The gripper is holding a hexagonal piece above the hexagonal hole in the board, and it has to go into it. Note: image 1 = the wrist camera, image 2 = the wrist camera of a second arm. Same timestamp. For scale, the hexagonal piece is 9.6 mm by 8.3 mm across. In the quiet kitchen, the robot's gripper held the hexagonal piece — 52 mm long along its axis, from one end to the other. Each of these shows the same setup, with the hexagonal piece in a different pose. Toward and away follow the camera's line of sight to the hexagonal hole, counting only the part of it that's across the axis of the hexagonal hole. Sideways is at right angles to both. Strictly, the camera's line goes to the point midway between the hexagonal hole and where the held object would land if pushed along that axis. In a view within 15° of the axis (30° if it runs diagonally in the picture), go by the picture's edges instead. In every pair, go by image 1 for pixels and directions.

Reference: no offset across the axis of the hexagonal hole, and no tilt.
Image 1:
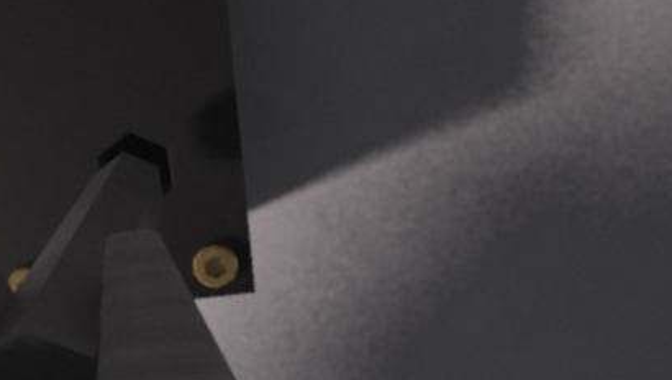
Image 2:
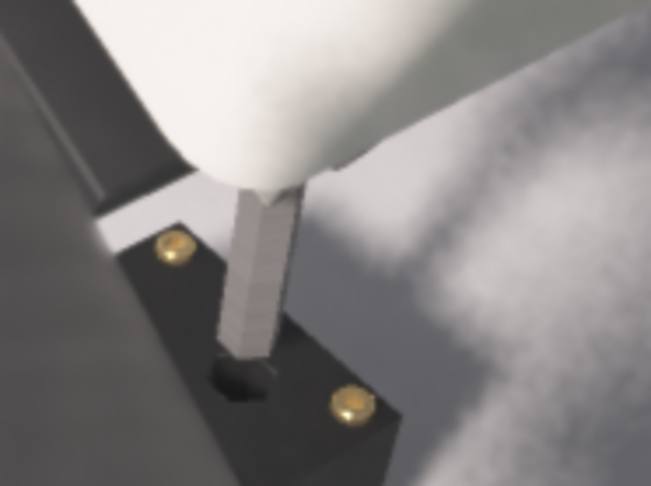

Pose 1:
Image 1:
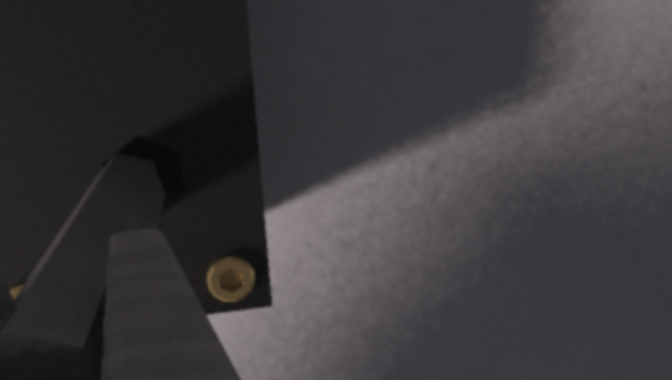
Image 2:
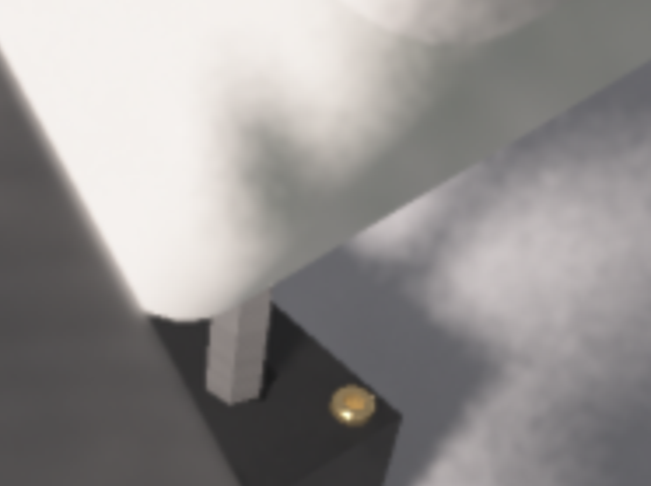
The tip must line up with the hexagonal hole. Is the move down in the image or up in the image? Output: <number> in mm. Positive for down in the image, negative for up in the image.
-0.9
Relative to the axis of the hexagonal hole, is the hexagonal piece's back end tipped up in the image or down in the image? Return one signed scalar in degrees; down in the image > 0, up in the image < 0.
0
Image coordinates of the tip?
(129, 188)

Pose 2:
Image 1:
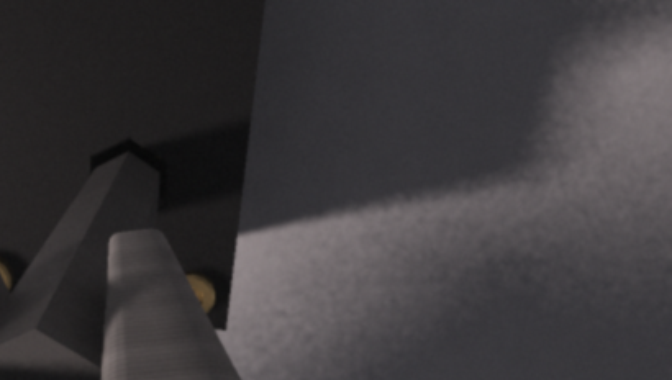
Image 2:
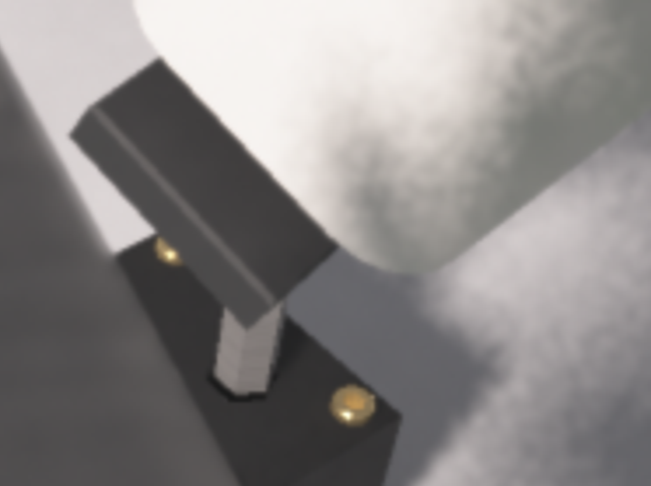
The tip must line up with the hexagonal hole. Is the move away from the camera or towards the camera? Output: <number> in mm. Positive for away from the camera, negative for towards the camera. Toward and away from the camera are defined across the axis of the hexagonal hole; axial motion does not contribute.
-0.5
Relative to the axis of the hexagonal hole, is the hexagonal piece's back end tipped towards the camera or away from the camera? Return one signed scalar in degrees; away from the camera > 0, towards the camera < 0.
0
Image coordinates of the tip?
(127, 188)

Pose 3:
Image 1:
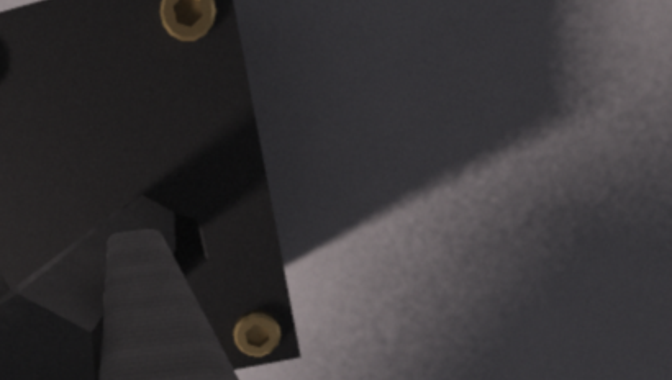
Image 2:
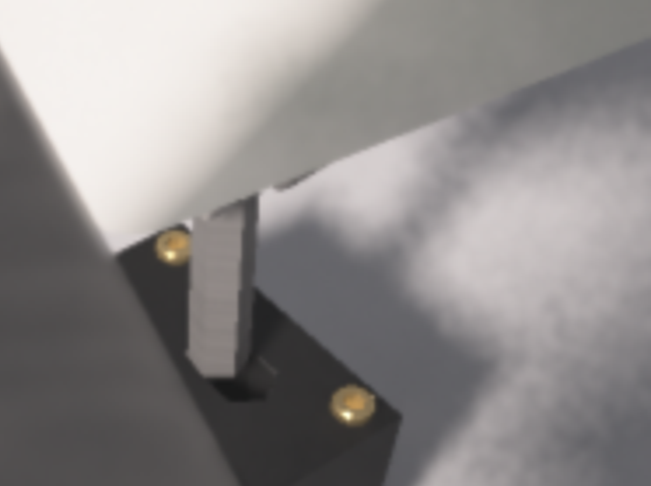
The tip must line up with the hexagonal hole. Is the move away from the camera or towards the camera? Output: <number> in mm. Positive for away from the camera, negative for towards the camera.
1.7
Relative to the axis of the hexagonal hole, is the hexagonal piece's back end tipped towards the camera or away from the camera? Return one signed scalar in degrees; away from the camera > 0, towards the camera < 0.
-4
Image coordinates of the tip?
(143, 231)

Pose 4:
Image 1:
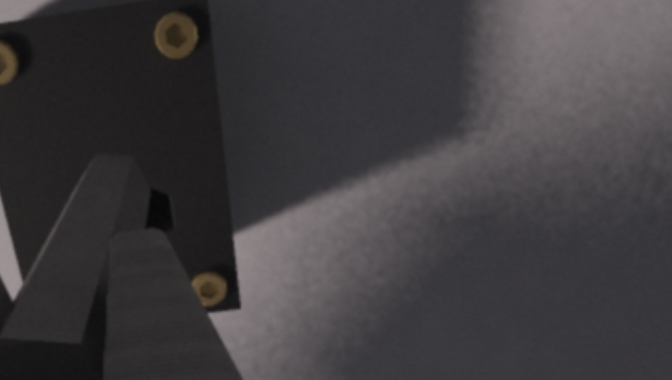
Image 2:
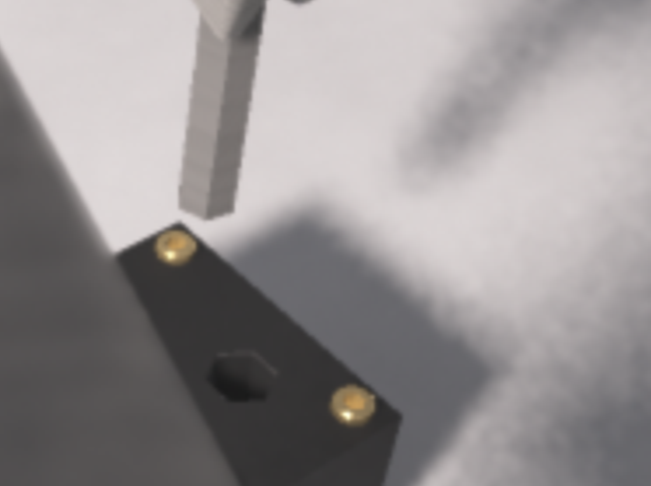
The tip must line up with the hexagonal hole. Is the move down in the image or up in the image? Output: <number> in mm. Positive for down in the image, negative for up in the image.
12.3
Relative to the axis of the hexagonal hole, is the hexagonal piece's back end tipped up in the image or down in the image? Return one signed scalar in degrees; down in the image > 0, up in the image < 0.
0
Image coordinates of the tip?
(114, 186)

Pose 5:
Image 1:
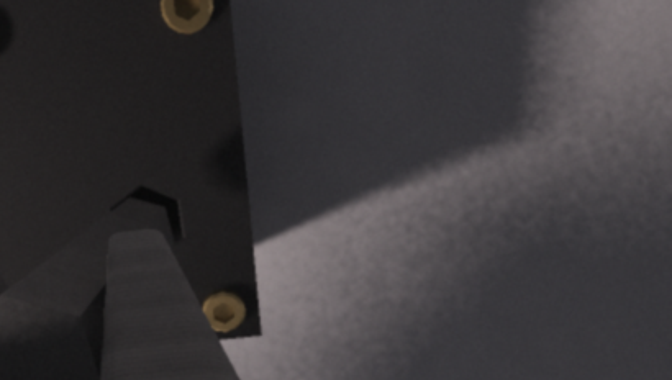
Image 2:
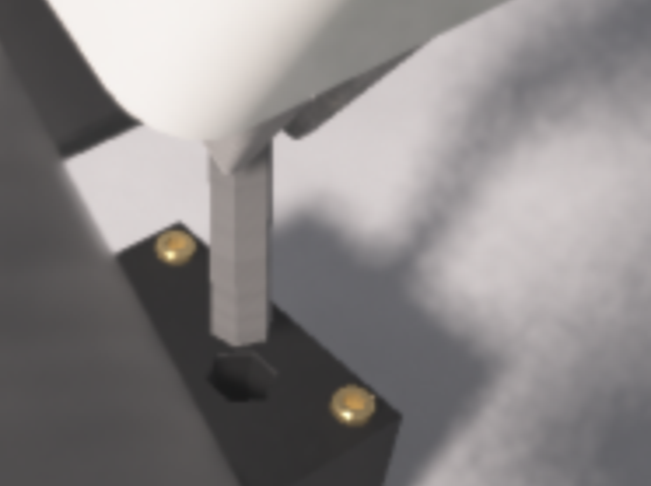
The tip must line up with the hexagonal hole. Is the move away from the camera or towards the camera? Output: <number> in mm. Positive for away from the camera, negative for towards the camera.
1.6
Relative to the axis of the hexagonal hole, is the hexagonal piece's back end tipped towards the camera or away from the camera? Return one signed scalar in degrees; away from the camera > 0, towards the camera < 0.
-8
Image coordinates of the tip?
(139, 232)
